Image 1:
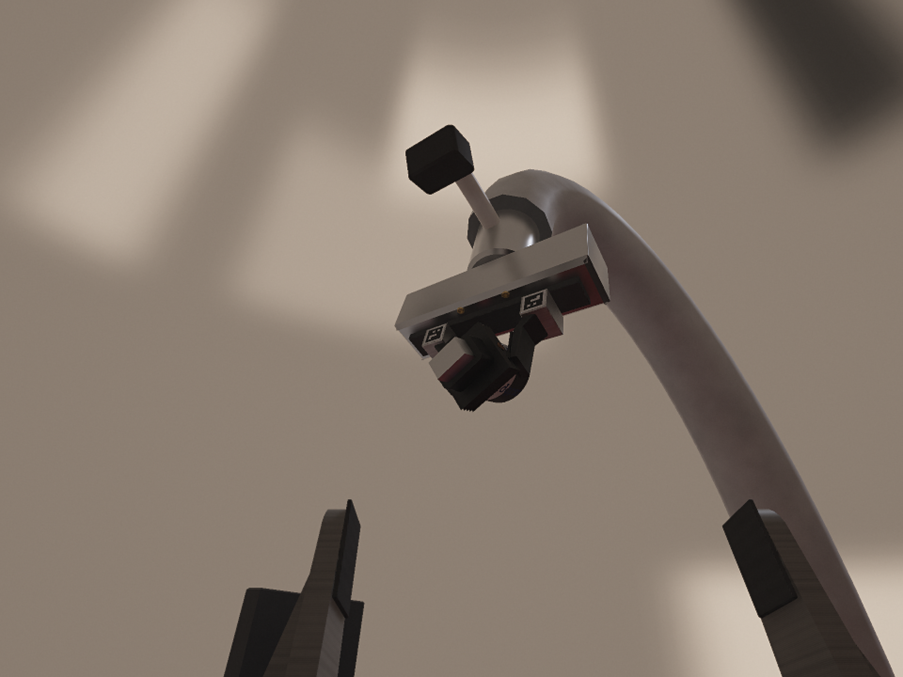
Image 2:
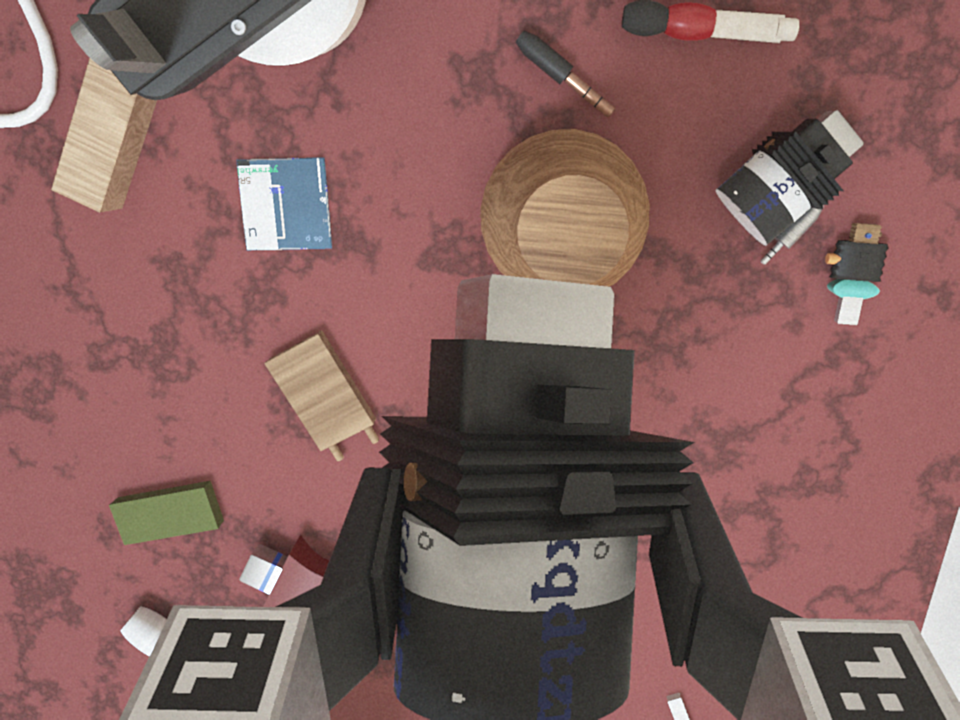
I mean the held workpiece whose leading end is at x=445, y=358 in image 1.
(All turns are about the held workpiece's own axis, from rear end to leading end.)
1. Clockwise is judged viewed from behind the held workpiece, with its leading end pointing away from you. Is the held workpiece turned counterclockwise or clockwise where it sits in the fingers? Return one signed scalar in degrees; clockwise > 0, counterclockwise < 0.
26
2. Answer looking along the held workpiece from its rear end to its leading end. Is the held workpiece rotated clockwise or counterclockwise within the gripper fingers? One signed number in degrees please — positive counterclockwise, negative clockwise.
-26
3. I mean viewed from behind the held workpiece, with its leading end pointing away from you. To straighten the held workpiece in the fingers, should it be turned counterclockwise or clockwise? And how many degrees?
26° counterclockwise
